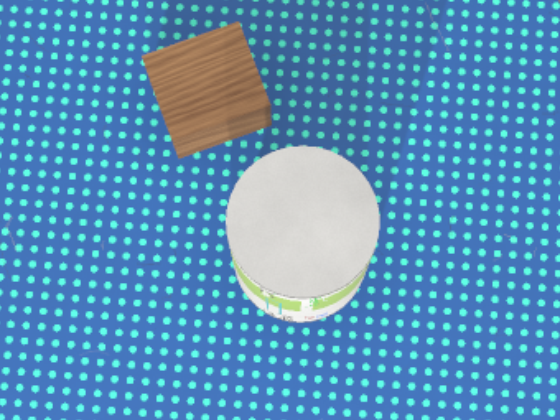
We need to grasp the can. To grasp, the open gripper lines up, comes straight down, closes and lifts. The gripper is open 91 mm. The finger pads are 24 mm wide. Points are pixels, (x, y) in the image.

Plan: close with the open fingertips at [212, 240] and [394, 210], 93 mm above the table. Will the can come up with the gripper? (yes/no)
yes
